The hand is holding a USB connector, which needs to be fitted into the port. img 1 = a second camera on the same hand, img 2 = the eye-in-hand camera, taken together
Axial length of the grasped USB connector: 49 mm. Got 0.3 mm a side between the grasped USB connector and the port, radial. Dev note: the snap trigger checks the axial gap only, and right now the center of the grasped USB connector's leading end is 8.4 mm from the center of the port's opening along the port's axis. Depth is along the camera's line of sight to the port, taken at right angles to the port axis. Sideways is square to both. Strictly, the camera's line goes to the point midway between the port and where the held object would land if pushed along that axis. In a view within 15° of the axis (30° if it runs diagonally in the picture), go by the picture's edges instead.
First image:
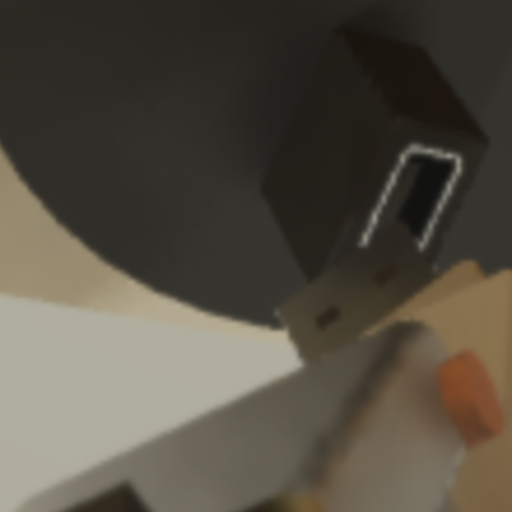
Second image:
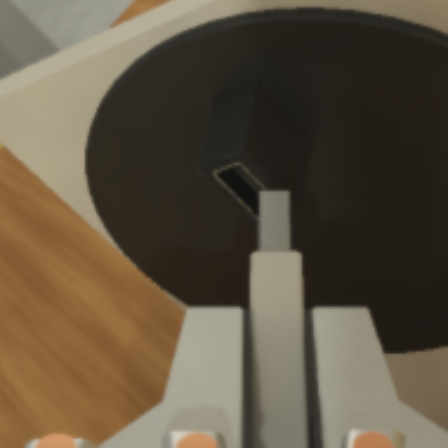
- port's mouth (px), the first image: [403, 220]
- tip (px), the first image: [351, 282]
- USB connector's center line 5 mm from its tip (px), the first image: [369, 313]
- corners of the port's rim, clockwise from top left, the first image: [409, 148], [460, 160], [398, 290], [347, 280]
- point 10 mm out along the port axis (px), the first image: [447, 291]
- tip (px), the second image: [273, 214]
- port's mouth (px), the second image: [249, 191]
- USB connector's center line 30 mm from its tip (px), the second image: [276, 407]
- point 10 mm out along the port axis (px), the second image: [239, 243]
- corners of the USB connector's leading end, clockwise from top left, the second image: [259, 189], [289, 190], [287, 238], [258, 238]
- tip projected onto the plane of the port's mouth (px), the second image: [281, 171]
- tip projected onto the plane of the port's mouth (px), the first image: [318, 222]
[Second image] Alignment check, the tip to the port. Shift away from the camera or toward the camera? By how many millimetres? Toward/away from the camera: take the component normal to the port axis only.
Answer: away, 6.3 mm
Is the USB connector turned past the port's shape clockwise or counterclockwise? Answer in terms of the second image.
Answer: clockwise
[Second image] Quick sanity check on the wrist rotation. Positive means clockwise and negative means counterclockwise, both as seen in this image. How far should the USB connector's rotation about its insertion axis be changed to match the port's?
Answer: -37°
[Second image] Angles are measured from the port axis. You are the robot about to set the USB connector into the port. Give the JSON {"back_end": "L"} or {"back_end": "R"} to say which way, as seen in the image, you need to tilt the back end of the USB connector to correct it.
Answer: {"back_end": "L"}
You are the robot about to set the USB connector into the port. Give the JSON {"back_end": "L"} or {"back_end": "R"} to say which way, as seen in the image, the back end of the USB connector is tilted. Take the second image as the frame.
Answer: {"back_end": "R"}
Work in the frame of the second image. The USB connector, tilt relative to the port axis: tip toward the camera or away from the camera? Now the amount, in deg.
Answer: toward, 1°
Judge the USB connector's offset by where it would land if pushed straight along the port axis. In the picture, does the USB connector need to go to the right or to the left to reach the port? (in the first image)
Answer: It needs to go to the right.
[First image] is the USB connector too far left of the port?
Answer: yes
